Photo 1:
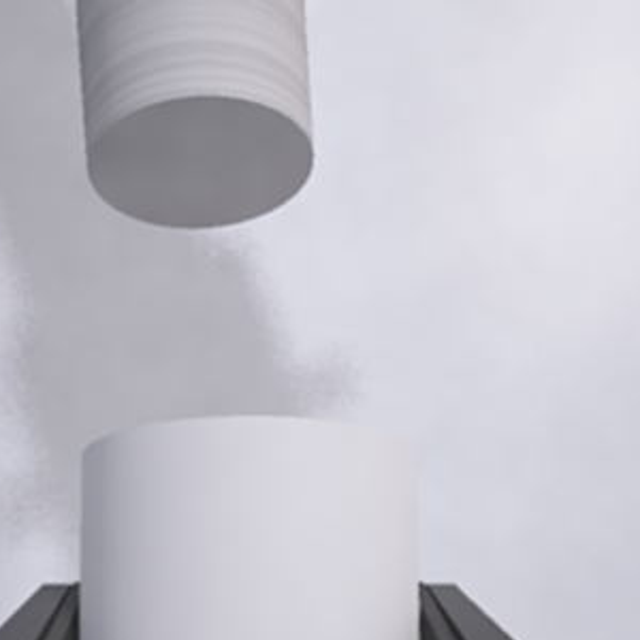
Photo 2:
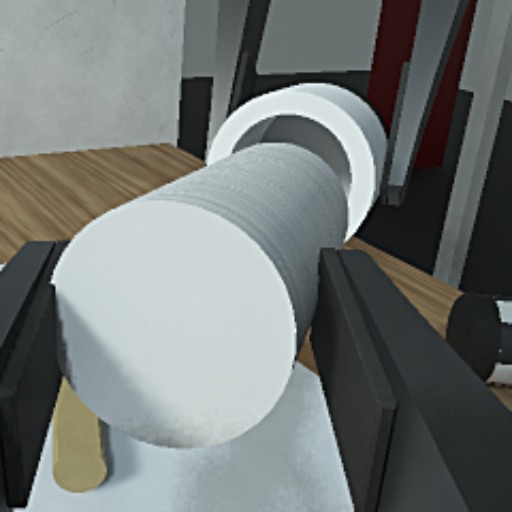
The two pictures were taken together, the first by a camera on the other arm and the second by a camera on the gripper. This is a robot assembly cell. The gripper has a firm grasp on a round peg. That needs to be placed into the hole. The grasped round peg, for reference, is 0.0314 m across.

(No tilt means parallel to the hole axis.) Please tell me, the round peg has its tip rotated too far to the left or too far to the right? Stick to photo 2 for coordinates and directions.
Too far to the left.
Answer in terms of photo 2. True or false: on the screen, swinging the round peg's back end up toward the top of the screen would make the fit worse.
True
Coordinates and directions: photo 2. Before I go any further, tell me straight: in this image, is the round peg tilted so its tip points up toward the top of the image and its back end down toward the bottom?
No
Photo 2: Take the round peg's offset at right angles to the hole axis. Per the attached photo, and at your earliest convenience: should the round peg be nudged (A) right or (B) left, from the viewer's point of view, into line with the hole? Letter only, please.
B
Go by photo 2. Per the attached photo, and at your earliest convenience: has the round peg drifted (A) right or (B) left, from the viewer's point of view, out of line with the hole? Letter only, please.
A
